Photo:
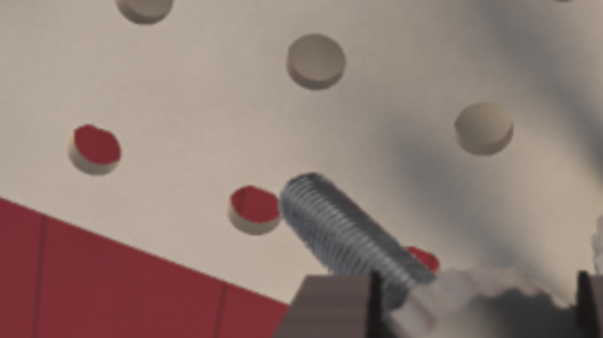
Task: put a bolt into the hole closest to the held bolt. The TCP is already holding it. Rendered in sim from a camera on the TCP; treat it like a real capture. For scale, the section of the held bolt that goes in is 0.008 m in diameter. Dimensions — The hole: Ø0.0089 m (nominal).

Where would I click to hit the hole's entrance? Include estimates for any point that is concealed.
[315, 62]
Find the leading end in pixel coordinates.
[307, 200]
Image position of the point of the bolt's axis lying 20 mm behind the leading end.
[360, 255]
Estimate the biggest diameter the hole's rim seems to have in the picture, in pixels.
61
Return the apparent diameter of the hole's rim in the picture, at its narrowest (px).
56
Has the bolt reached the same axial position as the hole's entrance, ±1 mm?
no
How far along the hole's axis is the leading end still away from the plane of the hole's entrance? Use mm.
30.2 mm
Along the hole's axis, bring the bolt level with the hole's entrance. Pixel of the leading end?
[327, 106]
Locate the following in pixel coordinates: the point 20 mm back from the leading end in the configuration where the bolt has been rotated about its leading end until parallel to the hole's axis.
[289, 285]
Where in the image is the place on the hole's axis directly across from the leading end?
[291, 150]
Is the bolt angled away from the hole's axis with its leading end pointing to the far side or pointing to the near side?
far side
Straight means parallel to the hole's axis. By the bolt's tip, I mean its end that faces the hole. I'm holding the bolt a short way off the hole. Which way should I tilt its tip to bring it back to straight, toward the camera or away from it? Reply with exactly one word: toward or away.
toward
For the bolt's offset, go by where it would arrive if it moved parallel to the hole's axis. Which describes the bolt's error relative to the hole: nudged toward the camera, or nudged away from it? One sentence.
It's nudged away from the camera.
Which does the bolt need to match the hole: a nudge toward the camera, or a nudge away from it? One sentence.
It needs a nudge toward the camera.
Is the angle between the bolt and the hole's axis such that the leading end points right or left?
left
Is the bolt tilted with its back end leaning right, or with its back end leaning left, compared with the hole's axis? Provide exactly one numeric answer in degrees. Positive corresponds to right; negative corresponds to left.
+20
